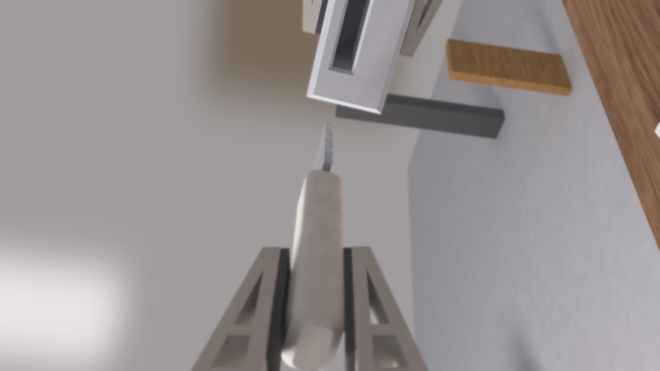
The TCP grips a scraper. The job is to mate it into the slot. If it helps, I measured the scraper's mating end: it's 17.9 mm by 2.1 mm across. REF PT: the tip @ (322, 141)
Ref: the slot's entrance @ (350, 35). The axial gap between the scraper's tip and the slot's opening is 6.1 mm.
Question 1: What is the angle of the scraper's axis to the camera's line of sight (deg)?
24.1
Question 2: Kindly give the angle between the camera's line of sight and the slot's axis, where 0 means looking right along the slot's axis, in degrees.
18.1
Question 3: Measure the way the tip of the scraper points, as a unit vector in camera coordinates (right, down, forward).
[0.01, -0.47, 0.88]
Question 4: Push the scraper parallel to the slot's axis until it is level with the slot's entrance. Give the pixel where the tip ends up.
(323, 132)
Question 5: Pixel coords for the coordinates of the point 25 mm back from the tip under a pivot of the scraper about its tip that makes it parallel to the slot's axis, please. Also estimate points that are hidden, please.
(315, 184)
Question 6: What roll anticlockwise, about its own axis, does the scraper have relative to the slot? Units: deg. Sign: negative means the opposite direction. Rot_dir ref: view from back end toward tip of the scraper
-1.1
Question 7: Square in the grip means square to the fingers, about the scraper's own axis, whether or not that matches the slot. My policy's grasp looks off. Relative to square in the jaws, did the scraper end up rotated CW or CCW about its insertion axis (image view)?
CW
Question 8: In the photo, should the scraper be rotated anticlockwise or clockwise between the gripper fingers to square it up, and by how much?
It should be rotated 15.1° anticlockwise between the fingers.
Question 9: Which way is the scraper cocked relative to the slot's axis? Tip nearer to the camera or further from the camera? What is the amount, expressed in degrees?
4.2 deg further
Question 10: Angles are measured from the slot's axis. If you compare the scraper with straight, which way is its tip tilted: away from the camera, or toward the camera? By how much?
Away from the camera, 4.2 degrees
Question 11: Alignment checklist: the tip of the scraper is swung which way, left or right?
left
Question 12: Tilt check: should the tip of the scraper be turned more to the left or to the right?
right
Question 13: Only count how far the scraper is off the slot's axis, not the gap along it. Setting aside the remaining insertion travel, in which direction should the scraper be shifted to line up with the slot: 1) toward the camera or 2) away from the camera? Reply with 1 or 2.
1
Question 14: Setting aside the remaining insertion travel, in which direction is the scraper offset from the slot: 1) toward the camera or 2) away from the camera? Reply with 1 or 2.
2
